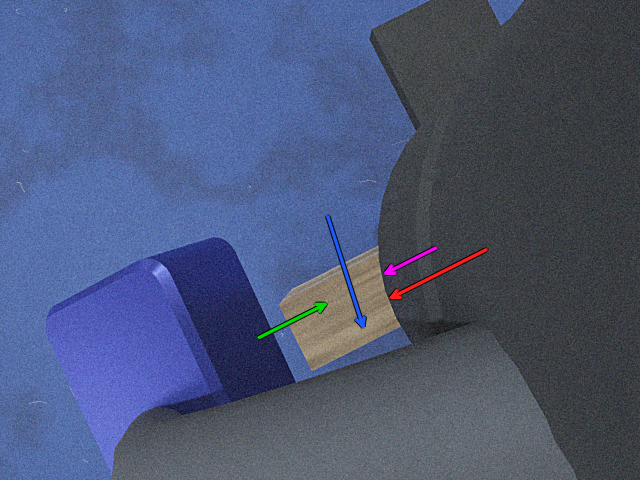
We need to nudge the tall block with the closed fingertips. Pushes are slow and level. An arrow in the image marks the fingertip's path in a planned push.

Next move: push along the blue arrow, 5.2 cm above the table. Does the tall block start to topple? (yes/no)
yes
